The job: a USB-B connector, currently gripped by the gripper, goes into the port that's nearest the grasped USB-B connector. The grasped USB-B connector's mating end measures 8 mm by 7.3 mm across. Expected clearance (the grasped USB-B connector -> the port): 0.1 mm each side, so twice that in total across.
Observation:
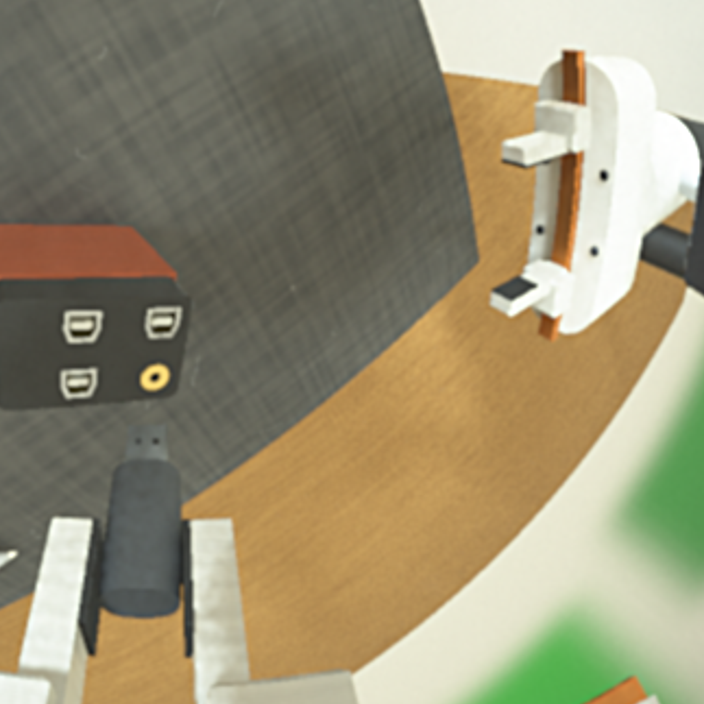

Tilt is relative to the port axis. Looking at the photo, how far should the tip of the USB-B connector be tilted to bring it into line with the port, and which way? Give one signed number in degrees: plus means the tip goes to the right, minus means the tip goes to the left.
-19°
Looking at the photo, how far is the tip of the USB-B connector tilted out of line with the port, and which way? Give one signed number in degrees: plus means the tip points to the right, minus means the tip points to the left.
19°
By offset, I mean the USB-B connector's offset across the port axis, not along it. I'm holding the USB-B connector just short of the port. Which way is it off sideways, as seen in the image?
Right.
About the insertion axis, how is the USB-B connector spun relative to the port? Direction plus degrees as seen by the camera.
CCW 9°
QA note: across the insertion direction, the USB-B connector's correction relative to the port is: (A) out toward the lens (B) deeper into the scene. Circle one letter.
A
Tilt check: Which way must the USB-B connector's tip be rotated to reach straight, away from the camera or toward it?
The tip must be rotated 9° toward the camera.
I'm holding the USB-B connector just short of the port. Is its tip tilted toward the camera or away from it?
Away from the camera.
